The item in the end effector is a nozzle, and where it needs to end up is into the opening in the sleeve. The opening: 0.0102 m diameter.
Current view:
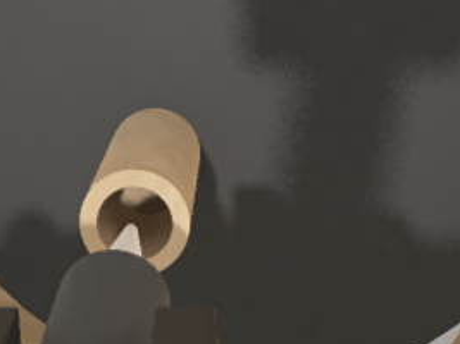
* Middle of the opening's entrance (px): [134, 223]
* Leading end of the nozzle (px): [131, 230]
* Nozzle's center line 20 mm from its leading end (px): [118, 283]
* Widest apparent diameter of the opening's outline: 77 px
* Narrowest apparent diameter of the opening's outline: 73 px
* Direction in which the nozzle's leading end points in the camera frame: [0.00, -0.39, 0.92]
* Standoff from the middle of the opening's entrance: 0.0042 m
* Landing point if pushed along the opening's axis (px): [133, 222]
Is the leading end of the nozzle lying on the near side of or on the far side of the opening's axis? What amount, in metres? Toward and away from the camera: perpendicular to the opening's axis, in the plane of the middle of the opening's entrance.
0.0002 m to the near side
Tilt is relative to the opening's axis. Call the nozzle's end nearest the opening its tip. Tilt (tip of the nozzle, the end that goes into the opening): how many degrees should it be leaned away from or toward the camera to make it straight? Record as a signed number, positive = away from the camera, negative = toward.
3°
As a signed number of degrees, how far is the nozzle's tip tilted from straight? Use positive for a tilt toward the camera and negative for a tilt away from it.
+3°
